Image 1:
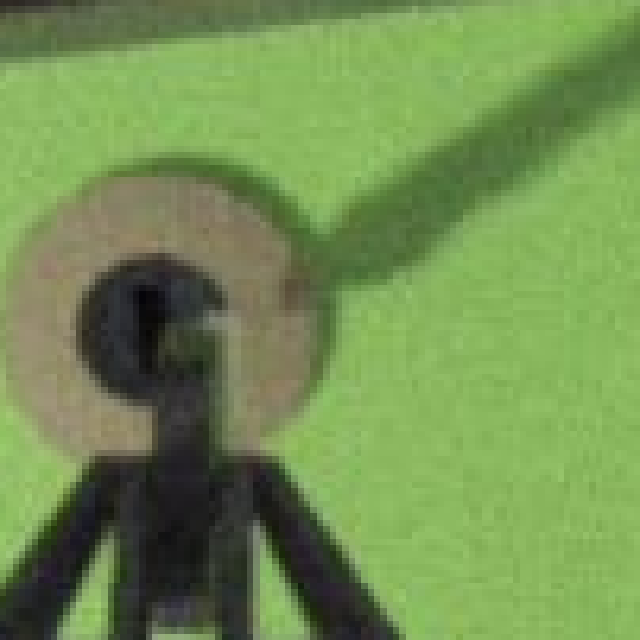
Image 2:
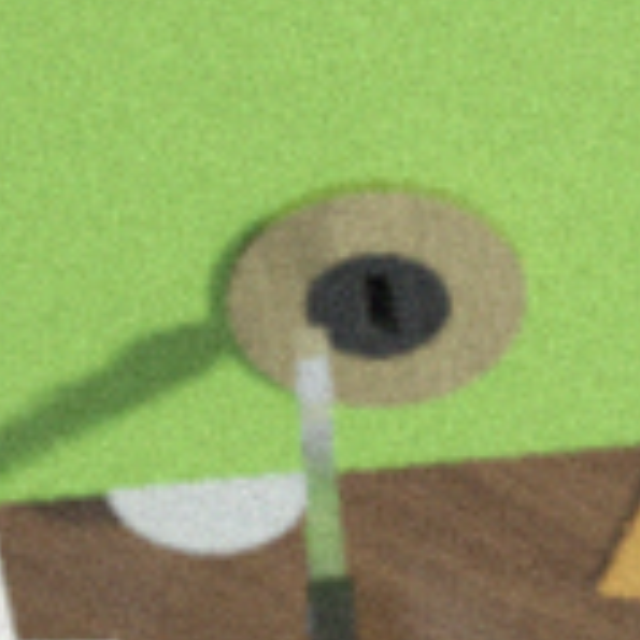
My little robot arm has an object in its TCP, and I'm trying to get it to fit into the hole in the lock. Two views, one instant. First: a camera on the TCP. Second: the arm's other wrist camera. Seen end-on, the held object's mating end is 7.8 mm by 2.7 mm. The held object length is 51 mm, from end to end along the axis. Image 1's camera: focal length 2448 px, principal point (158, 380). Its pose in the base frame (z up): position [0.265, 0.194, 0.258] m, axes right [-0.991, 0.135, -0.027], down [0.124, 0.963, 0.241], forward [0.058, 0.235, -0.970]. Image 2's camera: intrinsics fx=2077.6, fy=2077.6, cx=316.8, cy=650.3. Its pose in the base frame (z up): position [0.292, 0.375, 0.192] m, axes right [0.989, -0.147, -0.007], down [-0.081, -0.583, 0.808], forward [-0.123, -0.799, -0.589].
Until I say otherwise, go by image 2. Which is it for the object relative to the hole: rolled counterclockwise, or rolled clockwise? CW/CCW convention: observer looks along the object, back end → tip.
Clockwise

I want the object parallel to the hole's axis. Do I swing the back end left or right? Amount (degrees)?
Left, 3 degrees

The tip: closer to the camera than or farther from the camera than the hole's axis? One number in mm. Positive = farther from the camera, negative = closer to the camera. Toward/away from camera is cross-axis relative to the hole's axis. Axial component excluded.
-0.6

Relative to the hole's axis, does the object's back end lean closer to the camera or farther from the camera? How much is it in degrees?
Farther, 1 degree

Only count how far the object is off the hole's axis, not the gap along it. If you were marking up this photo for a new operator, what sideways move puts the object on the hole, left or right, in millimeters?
Right, 6.2 mm

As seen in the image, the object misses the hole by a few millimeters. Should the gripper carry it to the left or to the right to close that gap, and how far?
To the right, 6.2 mm
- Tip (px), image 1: (226, 351)
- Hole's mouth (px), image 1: (154, 331)
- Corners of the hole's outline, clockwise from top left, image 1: (128, 287), (166, 282), (179, 376), (142, 380)
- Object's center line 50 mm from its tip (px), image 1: (180, 510)
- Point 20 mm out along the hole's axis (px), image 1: (146, 388)
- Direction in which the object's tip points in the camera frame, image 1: [0.09, -0.22, 0.97]
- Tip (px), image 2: (310, 337)
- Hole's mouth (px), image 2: (377, 307)
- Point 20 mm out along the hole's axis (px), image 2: (380, 471)
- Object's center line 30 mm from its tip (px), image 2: (328, 603)
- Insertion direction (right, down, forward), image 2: [0.01, -0.81, 0.59]
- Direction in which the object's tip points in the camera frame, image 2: [-0.05, -0.82, 0.57]
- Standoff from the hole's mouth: 4.4 mm
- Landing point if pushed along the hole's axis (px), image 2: (310, 302)
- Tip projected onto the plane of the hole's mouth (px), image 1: (226, 339)
